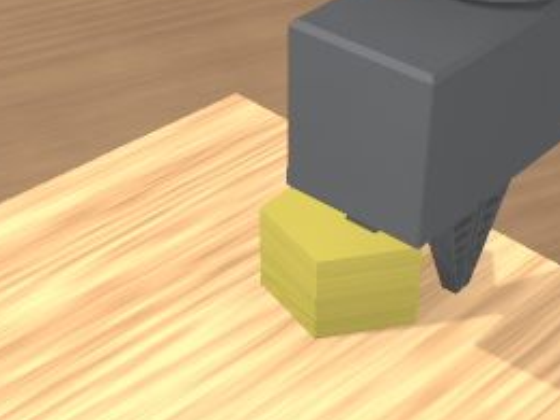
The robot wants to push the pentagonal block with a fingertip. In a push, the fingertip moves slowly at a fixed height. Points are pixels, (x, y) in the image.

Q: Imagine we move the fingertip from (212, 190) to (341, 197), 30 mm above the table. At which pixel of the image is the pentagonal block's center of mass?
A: (347, 250)

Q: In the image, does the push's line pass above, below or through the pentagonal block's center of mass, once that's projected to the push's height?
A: Above it

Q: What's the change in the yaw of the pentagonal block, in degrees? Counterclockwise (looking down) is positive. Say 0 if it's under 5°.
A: -19
